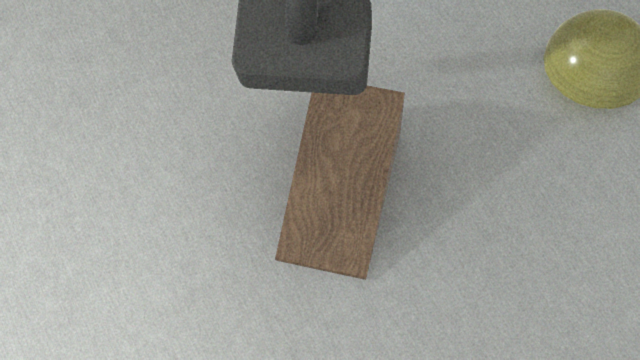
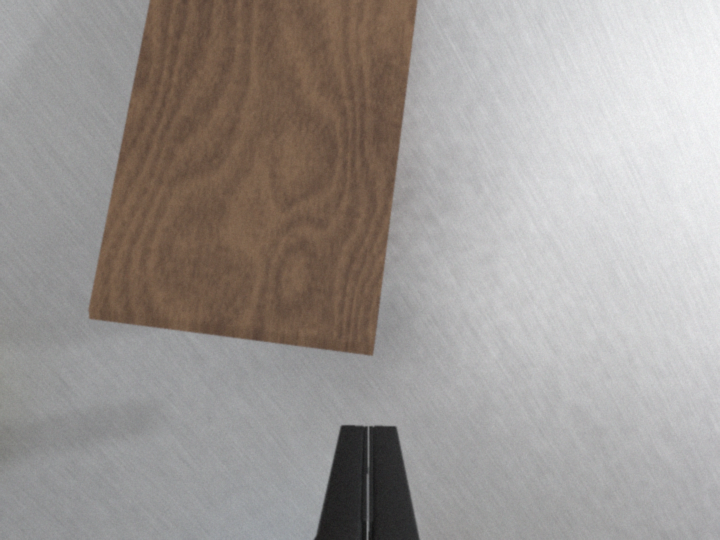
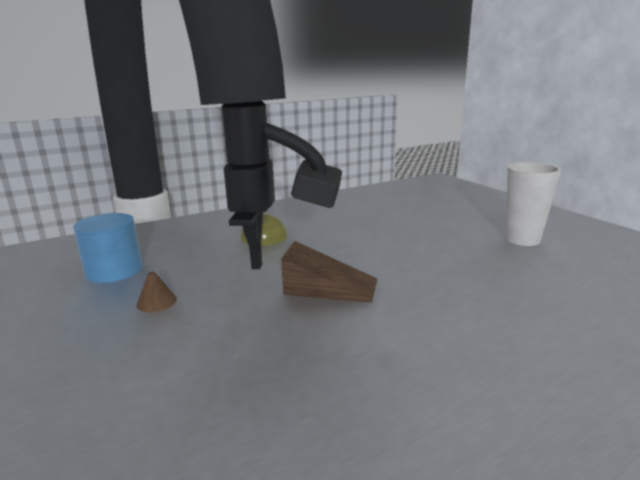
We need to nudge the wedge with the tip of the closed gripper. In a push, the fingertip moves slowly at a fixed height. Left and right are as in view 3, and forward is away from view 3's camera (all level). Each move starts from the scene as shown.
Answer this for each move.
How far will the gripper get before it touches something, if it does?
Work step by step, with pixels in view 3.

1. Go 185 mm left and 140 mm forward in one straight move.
Path of the gripper's tip: [256, 266] to [132, 224]
Height above the table: 32 mm to 32 mm
Nothing is in the way.
Answer: All the way

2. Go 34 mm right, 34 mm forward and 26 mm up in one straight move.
Path of the gripper's tip: [256, 266] to [290, 231]
Height above the table: 32 mm to 58 mm
Nothing is in the way.
Answer: All the way

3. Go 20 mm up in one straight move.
Path of the gripper's tip: [256, 266] to [255, 249]
Height above the table: 32 mm to 52 mm
Nothing is in the way.
Answer: All the way
